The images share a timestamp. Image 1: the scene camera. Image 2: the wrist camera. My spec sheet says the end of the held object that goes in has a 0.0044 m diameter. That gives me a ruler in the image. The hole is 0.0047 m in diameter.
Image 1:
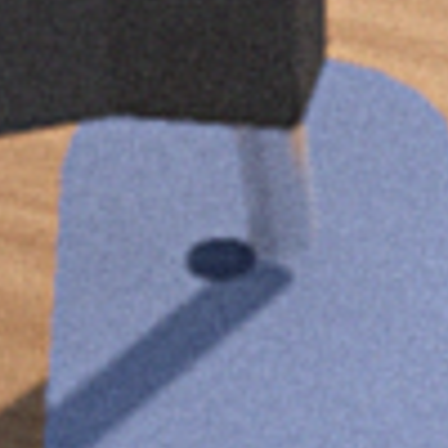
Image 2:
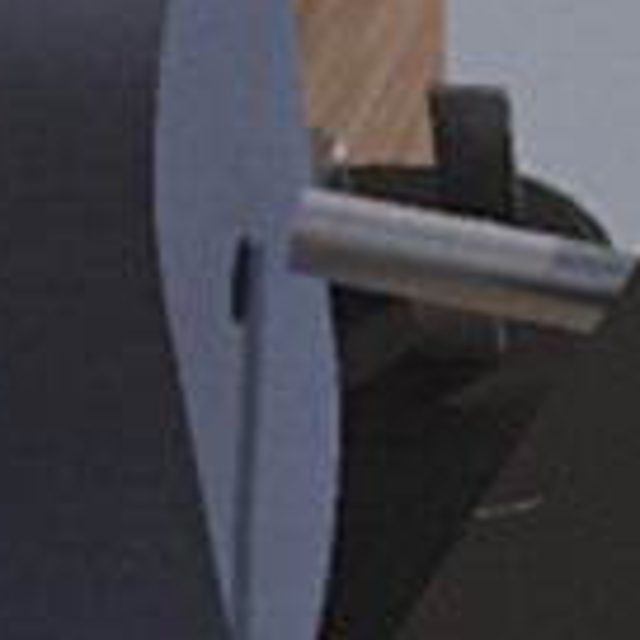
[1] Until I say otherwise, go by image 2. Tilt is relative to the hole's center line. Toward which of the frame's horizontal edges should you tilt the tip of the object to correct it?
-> Toward the bottom edge
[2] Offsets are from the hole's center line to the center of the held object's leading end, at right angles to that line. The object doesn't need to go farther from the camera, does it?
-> No, it doesn't.
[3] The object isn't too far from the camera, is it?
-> Yes, it is.
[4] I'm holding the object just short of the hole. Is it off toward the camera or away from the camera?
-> It's off away from the camera.
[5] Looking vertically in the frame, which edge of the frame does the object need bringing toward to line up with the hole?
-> The bottom edge
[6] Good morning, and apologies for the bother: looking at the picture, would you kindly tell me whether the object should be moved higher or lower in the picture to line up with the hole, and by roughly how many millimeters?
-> Lower, by 2.8 mm
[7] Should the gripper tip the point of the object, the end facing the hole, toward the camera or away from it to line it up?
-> Away from it
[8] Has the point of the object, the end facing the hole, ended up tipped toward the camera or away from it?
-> Toward the camera
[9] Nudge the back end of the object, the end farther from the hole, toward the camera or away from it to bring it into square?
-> Toward the camera
